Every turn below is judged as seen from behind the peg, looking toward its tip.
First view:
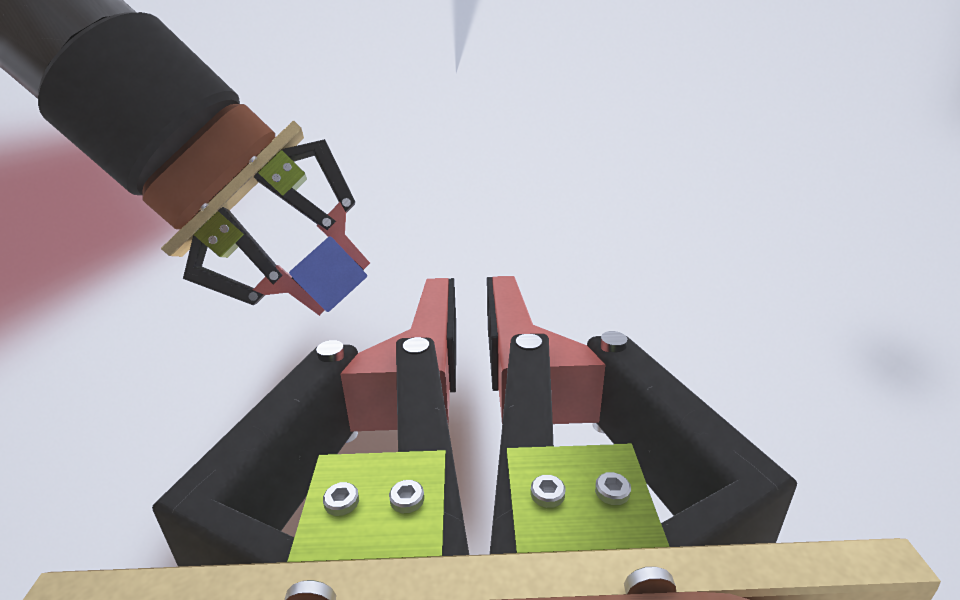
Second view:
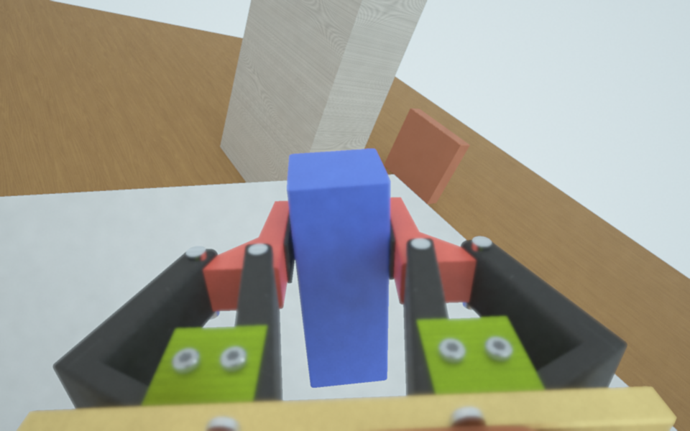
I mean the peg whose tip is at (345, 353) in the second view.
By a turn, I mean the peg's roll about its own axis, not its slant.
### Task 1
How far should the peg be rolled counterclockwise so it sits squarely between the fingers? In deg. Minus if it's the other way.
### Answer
-4

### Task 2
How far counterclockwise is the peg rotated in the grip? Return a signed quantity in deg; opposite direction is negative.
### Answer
4

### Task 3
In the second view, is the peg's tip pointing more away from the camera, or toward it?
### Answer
away

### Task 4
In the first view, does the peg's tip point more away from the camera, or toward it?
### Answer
toward
